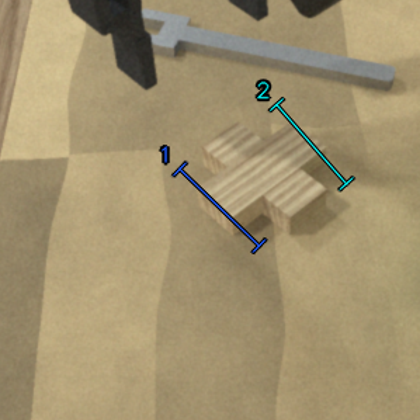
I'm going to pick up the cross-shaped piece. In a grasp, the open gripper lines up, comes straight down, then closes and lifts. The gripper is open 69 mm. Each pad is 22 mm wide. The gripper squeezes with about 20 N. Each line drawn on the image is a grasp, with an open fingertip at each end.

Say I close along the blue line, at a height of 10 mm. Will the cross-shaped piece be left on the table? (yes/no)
no
